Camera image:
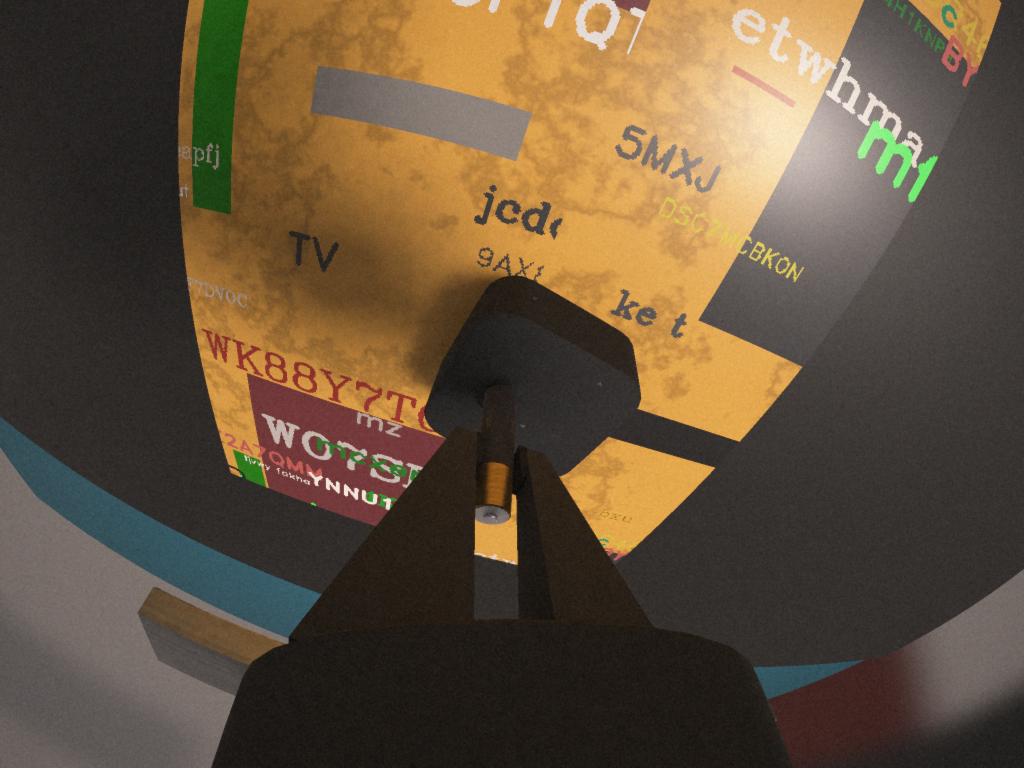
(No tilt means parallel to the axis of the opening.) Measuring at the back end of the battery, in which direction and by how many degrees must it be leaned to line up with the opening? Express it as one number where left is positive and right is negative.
+4°
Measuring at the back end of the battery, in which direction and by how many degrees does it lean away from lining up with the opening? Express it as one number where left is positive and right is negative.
-4°
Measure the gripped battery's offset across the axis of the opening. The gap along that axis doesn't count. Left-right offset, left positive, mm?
-2.1 mm
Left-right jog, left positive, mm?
2.1 mm
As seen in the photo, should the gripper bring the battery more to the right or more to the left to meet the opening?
It should bring it more to the left.
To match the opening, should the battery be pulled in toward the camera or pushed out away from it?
Pushed out
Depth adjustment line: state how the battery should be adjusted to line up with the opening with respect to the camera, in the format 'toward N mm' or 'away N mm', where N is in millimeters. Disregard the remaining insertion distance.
away 5.2 mm
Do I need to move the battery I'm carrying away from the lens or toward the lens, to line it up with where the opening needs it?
I need to move it away from the lens.
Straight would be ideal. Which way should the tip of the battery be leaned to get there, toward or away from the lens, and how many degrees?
Away from the lens, 2°
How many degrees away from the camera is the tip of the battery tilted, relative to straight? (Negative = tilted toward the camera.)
-2°
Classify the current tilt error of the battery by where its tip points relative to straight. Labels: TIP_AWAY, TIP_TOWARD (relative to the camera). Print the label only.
TIP_TOWARD
